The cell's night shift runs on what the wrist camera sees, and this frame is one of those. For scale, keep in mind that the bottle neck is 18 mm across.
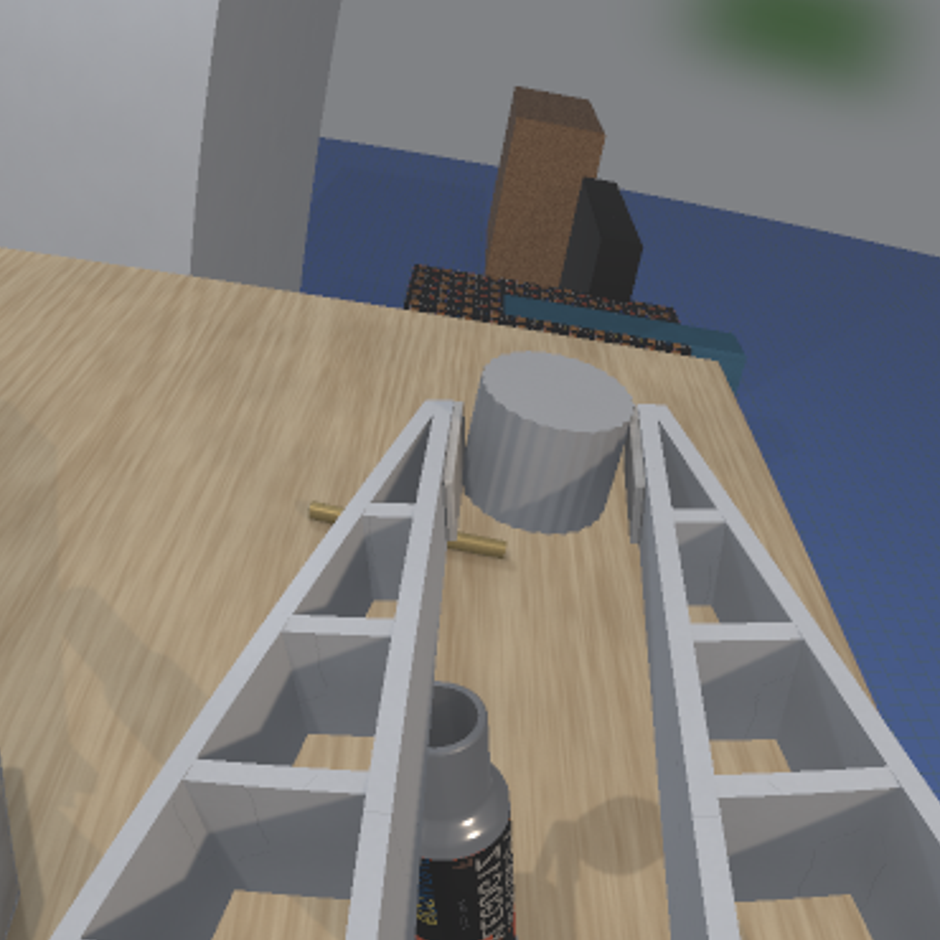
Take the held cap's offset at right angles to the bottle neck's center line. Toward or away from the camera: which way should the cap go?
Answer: Toward the camera

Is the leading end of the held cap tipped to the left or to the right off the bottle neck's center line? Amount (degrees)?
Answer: 12° left

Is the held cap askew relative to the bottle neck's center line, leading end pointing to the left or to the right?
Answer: left

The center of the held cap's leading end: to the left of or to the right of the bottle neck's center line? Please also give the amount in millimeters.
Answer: 17.0 mm right

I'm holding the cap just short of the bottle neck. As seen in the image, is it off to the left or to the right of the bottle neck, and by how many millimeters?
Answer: To the right, 17.0 mm
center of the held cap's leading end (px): (532, 488)
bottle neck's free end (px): (434, 716)
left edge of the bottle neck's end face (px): (382, 716)
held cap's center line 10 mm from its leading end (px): (547, 433)
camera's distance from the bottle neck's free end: 17.8 cm
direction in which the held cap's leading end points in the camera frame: [-0.27, 0.86, 0.45]
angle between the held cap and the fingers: 95°
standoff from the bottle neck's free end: 41.2 mm
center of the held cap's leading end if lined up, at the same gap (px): (419, 516)
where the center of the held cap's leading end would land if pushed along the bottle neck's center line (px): (532, 684)
